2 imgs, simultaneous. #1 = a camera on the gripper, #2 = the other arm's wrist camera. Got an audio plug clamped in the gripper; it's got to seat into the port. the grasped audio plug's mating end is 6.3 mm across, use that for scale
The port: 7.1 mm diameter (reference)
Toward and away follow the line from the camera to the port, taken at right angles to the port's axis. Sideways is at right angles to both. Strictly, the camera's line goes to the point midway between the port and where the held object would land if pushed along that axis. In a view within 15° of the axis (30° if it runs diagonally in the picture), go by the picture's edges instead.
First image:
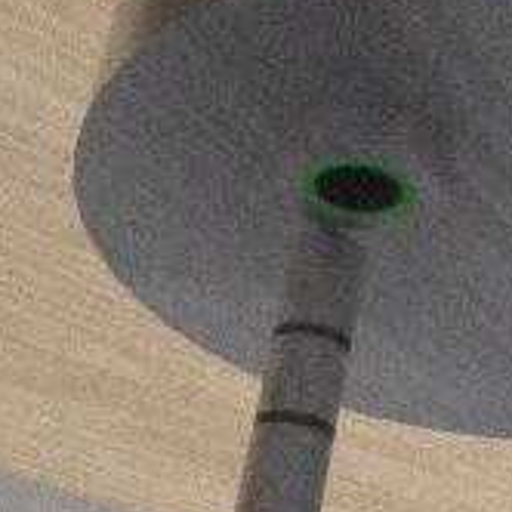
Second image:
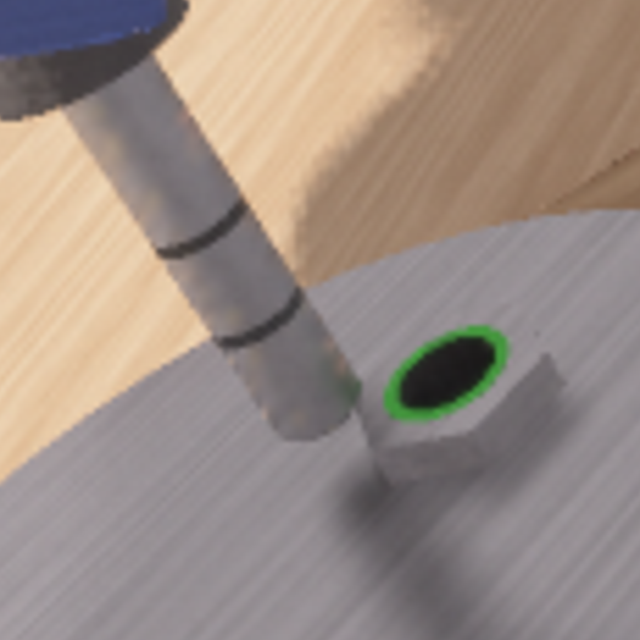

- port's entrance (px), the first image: [358, 189]
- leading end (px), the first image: [330, 241]
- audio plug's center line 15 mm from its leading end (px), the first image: [298, 407]
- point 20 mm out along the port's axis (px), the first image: [322, 428]
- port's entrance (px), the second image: [446, 373]
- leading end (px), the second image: [325, 417]
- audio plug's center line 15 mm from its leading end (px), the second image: [213, 245]
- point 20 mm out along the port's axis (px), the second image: [309, 136]
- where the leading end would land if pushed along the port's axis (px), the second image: [327, 419]
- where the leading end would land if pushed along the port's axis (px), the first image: [331, 239]
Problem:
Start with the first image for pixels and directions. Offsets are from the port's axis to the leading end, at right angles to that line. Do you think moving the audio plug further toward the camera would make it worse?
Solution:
No
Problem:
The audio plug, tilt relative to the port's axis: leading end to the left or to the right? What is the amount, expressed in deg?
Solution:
2° right
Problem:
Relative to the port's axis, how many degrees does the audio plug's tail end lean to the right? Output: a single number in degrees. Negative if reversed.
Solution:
-2
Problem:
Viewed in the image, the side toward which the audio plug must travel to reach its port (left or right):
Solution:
Right
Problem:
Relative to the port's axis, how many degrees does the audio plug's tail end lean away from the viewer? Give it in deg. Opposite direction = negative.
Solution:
1
